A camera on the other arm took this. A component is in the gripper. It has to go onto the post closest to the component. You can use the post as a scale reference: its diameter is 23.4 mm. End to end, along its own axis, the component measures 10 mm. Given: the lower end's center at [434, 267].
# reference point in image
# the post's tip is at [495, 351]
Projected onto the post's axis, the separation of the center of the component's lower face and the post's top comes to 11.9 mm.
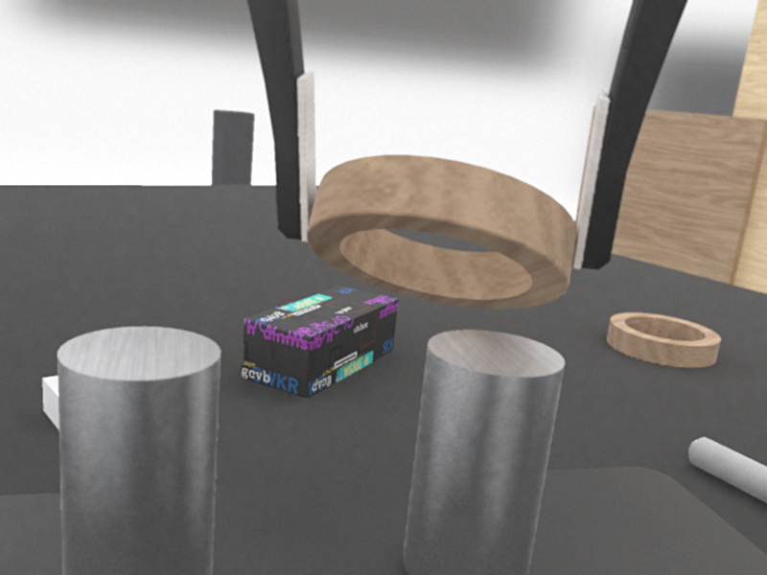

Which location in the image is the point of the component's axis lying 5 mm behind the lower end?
[439, 241]
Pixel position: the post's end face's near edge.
[496, 375]
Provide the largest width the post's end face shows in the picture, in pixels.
138
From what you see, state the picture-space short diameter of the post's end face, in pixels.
43
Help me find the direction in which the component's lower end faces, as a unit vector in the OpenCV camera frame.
[-0.21, 0.95, -0.25]
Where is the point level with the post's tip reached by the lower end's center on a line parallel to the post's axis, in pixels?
[426, 331]
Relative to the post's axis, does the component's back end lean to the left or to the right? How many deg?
3 degrees right
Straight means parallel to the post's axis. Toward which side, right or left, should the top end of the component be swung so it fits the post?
left
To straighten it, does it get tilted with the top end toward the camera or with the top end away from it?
Top toward
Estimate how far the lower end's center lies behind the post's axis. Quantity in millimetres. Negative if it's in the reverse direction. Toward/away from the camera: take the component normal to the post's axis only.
+6.4
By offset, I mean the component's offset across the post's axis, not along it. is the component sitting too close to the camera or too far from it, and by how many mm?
too far from the camera, 6.4 mm
